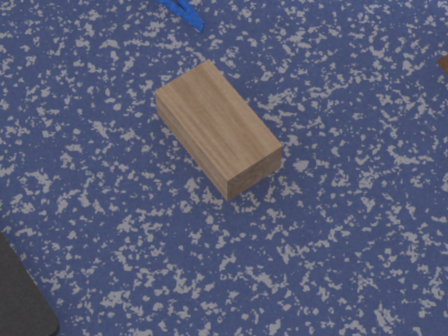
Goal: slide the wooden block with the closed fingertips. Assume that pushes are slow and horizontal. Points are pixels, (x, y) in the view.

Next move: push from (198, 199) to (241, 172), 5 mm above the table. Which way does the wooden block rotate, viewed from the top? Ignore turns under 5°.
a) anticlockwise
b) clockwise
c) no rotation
a
